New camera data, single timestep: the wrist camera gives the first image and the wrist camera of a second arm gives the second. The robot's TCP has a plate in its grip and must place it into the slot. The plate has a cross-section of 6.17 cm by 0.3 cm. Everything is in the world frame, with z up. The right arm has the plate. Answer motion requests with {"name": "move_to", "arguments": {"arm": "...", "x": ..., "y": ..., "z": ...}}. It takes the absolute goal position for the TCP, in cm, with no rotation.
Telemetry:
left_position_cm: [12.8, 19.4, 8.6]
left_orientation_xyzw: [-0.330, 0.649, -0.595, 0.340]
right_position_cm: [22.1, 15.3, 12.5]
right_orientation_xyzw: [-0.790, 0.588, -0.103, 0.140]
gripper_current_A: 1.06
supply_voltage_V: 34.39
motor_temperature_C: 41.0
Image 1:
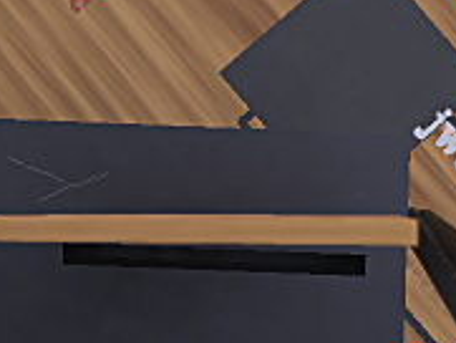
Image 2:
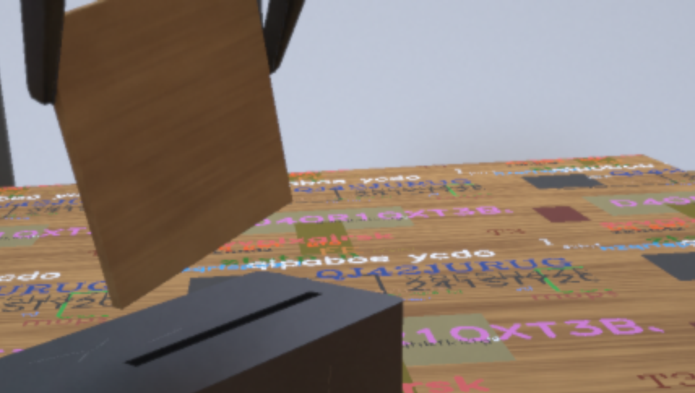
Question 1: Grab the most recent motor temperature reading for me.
41.0 C
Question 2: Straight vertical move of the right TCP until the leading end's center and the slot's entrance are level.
{"name": "move_to", "arguments": {"arm": "right", "x": 22.1, "y": 15.3, "z": 10.9}}
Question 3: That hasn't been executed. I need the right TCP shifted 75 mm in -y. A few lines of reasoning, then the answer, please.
Now at [22.1, 15.3, 12.5]
Move by [0.0, -7.5, 0.0]
x: 22.1 + 0.0 = 22.1
y: 15.3 - 7.5 = 7.8
z: 12.5 + 0.0 = 12.5
Answer: {"name": "move_to", "arguments": {"arm": "right", "x": 22.1, "y": 7.8, "z": 12.5}}
